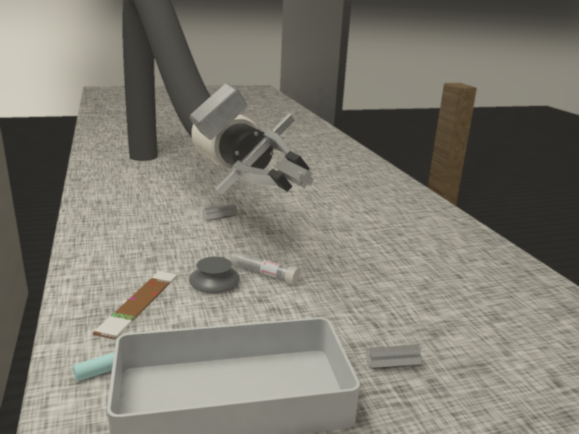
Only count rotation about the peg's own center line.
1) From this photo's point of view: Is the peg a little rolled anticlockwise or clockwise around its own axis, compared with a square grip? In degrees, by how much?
anticlockwise, 22 degrees
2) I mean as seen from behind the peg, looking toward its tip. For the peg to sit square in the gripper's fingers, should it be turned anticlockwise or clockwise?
anticlockwise
